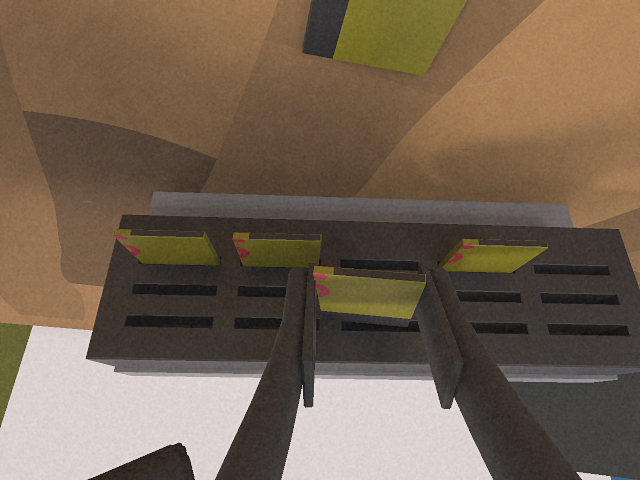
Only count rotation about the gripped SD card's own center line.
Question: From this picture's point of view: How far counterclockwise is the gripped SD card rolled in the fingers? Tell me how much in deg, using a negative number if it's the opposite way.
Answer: -6.2
